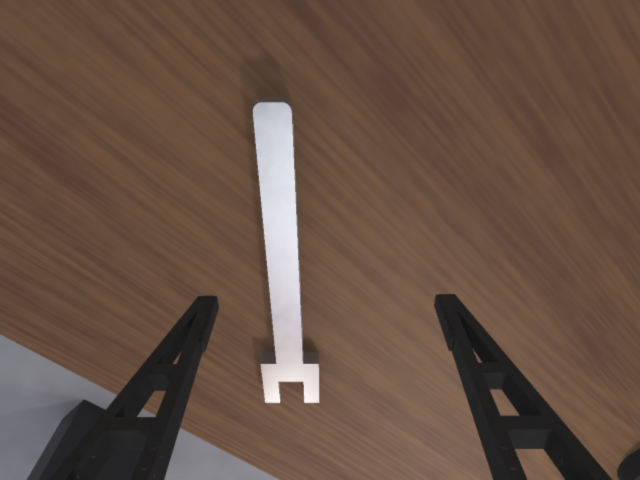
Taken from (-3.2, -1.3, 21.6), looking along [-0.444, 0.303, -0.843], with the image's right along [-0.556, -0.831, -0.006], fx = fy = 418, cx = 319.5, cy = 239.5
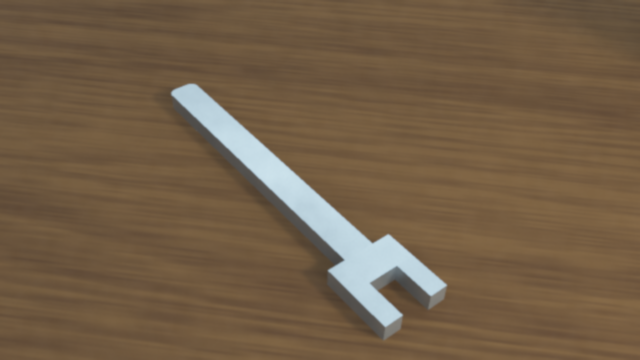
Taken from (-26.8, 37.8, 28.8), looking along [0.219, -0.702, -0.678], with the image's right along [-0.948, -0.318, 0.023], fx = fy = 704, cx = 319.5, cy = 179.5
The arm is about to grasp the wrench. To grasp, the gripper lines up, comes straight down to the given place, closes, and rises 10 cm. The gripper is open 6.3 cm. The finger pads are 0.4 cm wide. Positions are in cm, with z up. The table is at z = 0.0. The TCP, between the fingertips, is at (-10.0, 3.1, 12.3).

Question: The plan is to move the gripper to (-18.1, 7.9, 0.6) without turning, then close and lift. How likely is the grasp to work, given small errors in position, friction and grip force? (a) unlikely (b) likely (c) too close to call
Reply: a

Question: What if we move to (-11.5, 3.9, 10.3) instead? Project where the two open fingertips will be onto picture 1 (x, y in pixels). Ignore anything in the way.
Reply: (240, 303) and (418, 301)

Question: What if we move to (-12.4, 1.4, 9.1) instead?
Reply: (314, 266) and (486, 264)
